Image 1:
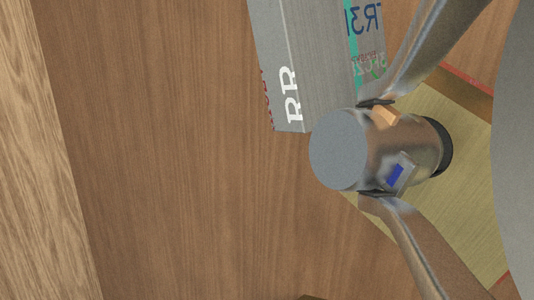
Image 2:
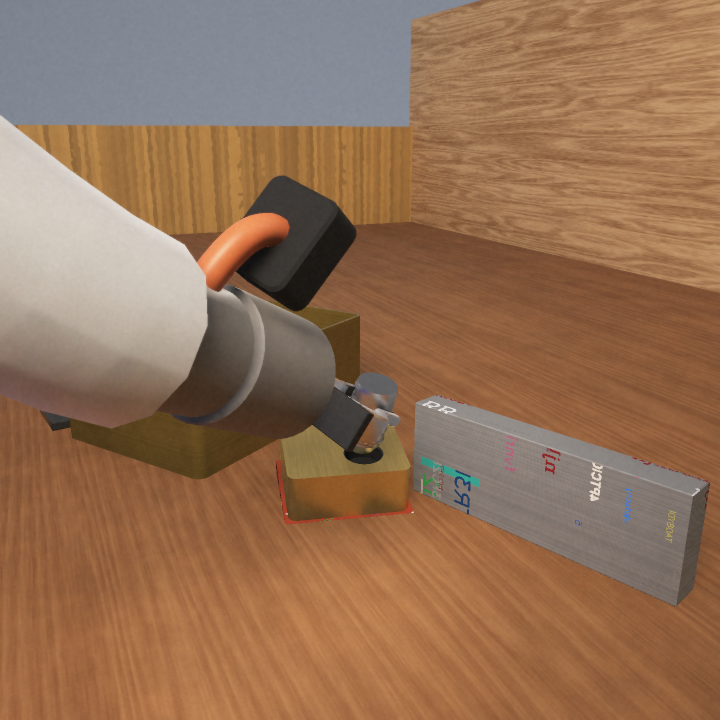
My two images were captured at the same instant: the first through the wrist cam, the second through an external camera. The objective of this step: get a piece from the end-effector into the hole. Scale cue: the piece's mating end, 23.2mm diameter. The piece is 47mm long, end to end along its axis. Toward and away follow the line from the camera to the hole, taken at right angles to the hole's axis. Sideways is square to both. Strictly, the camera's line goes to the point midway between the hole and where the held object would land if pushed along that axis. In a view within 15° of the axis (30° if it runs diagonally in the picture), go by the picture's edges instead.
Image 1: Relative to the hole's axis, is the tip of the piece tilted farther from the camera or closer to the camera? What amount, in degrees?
Closer, 1 deg
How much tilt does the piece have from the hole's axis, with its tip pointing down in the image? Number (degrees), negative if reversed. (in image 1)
12
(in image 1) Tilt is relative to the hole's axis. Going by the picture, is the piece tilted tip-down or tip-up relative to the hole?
tip-down
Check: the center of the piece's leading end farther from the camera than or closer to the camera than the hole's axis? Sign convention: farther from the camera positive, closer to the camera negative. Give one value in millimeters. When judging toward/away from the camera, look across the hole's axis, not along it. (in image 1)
-4.5
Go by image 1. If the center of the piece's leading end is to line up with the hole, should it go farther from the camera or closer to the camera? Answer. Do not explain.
Farther
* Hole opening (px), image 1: [421, 147]
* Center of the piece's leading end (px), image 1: [422, 149]
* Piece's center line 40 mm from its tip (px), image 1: [350, 150]
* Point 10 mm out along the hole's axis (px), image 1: [408, 152]
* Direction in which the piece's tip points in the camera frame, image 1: [0.80, 0.00, 0.60]
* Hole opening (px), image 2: [363, 453]
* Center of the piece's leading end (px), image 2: [359, 445]
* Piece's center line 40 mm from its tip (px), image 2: [375, 392]
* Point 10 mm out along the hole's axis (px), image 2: [363, 439]
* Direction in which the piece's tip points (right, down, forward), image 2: [-0.23, 0.85, 0.48]
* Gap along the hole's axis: 8.2 mm
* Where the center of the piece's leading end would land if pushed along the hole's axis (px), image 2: [359, 456]
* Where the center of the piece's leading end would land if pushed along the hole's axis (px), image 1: [432, 145]
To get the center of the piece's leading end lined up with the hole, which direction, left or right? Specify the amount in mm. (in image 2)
Right, 2.5 mm
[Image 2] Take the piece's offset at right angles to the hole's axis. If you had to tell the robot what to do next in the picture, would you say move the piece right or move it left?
I'd say move it right.
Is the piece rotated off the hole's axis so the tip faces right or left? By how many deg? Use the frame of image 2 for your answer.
Left, 12 deg
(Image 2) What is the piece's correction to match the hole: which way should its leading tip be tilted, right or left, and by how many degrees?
Right, 12 degrees
